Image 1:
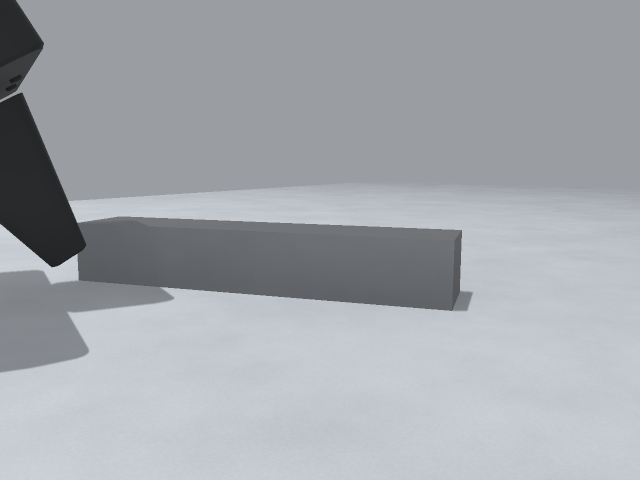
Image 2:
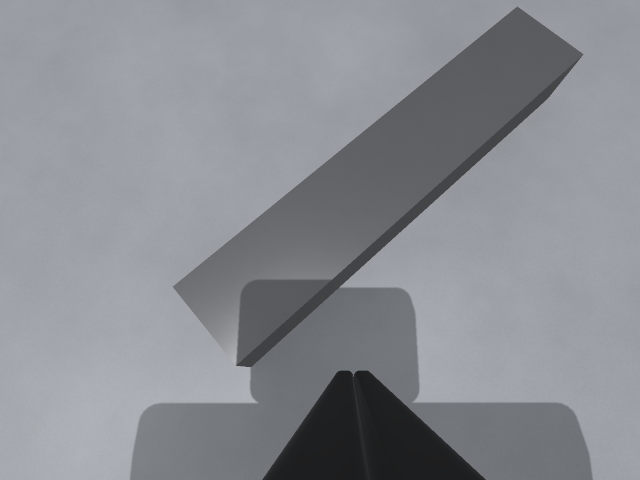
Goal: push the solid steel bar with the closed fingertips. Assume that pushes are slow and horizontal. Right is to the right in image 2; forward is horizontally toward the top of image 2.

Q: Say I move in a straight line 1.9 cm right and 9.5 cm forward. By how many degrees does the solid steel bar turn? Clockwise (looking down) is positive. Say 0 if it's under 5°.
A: 13

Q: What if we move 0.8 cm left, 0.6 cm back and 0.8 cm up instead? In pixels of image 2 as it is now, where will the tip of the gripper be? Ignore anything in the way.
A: (330, 412)

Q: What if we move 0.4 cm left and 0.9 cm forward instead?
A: (341, 363)
